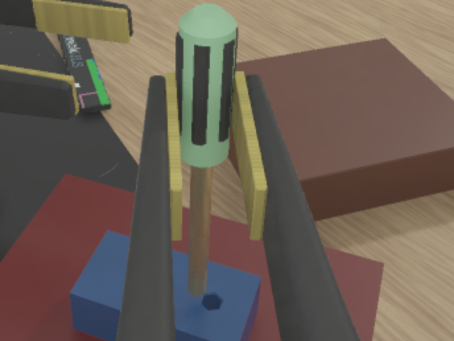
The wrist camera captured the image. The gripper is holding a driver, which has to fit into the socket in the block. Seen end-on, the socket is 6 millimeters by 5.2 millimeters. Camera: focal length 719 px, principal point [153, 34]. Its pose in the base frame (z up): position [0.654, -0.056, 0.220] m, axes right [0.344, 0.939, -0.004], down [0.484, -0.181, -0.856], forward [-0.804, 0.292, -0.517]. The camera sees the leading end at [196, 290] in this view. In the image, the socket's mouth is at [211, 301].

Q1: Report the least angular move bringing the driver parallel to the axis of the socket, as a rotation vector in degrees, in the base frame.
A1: [0, 0, 0]

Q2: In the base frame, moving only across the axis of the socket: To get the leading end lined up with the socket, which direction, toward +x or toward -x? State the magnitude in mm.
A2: +x, 2 mm

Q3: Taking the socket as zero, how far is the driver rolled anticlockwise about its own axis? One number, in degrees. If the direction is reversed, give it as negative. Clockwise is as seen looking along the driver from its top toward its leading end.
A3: 0

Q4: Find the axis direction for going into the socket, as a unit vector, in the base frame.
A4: [0.00, 0.00, -1.00]

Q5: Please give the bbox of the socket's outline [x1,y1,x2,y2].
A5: [201, 293, 221, 309]

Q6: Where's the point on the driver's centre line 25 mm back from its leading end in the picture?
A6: [199, 225]

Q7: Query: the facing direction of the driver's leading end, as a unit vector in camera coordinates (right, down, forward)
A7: [0.00, 0.85, 0.52]

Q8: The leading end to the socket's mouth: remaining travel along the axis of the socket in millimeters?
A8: 4 mm

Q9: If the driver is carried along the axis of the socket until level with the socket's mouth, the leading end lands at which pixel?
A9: [196, 300]

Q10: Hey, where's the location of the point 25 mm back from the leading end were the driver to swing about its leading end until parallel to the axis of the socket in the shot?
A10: [199, 225]
